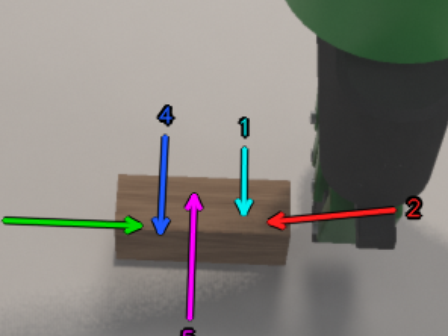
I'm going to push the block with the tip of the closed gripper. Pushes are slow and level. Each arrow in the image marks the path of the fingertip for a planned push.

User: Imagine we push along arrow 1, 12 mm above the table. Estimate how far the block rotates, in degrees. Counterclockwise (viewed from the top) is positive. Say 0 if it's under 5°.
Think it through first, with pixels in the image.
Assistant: The push goes from (244, 149) to (243, 213).
In the image, it goes mostly down.
The center of mass is at (202, 220).
The push's line passes right of the center of mass.
Pushing down, right of the center of mass, turns it clockwise.
Answer: -28
